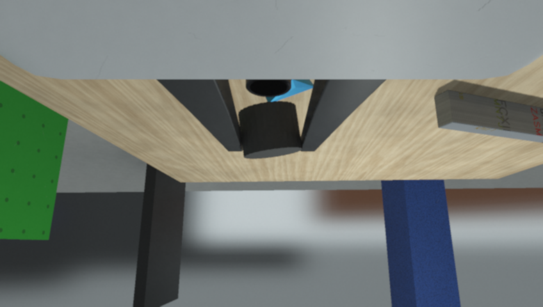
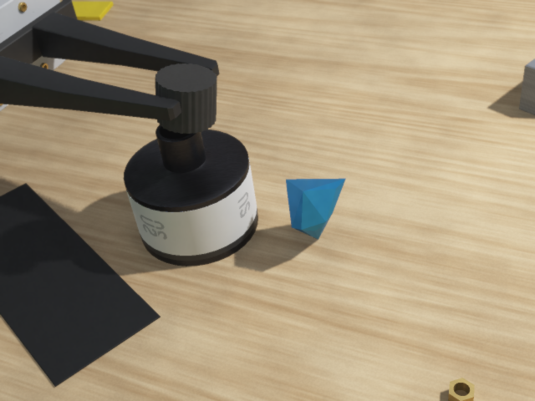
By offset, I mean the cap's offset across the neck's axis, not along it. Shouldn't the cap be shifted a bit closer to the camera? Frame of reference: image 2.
No

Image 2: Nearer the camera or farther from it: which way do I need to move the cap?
Farther from it.

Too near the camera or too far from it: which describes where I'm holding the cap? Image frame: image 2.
Too near the camera.

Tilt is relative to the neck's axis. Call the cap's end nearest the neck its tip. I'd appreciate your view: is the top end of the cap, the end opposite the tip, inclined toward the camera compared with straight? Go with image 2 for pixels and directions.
No

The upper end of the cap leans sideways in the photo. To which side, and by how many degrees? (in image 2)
Right, 11°

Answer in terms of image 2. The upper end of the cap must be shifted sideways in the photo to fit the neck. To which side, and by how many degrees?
Left, 11°

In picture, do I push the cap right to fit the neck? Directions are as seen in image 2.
No

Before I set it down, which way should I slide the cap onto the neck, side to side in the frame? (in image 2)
Left
